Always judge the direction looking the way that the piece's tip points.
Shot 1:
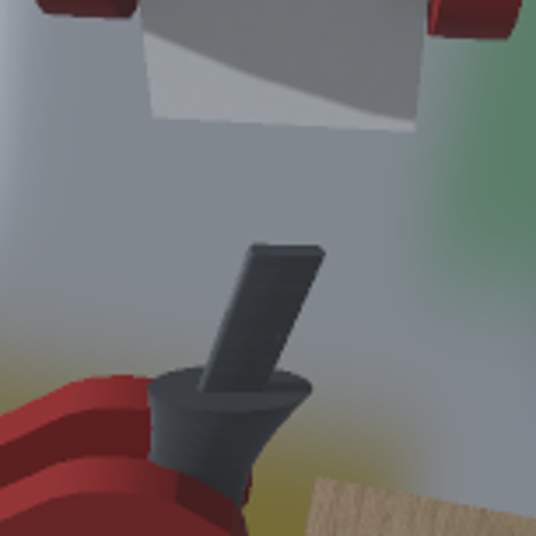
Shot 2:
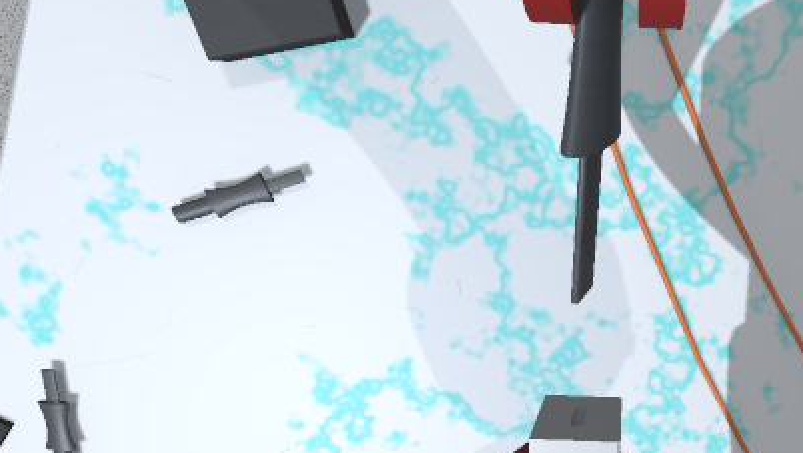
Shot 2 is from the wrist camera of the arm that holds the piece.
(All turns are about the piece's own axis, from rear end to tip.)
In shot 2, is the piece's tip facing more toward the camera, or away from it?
Away

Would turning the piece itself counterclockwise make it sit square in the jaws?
Yes

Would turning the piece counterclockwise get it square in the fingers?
Yes
